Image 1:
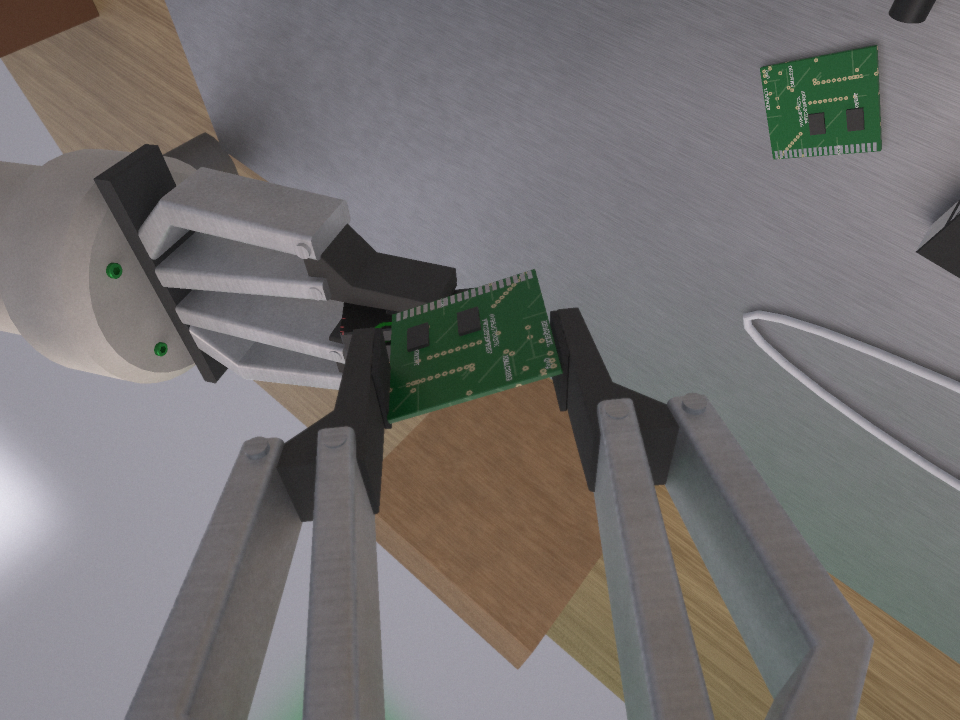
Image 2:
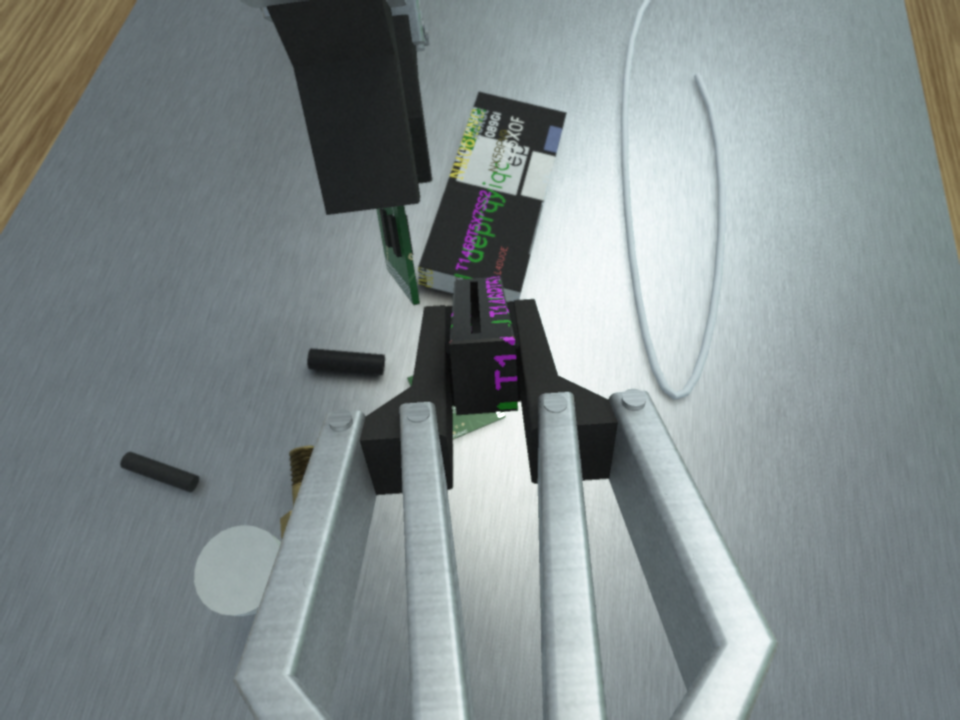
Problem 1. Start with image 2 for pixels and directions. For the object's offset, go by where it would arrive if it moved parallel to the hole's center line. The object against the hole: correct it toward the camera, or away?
toward the camera

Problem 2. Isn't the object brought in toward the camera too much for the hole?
No

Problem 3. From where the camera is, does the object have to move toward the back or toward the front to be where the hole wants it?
front

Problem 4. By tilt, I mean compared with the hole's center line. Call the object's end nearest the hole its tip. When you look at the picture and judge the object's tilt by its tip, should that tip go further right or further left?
The tip should go further left.

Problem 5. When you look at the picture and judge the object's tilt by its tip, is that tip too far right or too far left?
The tip is too far right.

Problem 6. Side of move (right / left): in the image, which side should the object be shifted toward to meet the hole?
Right
